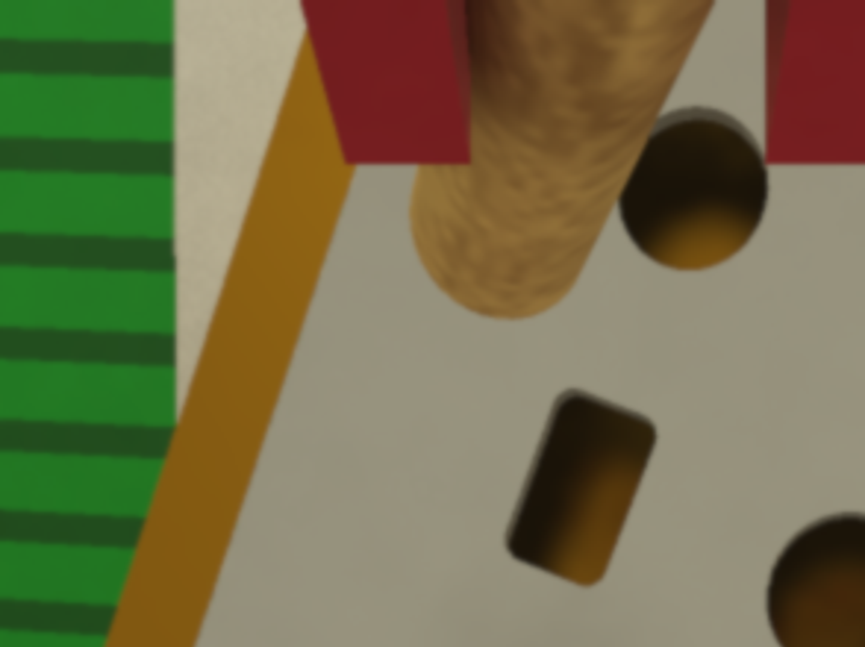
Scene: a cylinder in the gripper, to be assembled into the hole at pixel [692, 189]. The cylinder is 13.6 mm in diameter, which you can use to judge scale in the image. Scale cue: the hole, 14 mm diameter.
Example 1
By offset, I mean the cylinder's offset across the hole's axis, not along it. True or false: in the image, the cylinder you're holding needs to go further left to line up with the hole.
False
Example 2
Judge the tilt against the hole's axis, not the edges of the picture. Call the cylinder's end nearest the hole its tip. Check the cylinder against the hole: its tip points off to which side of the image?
Left
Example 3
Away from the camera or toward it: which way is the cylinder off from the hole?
toward
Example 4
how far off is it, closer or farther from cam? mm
closer, 9.9 mm
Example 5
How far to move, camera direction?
9.9 mm away from the camera.
